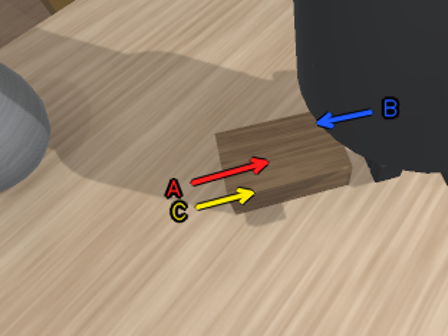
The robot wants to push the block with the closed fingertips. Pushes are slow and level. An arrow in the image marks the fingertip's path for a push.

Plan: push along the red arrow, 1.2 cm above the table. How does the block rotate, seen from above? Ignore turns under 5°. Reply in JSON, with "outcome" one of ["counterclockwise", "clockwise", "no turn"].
{"outcome": "no turn"}
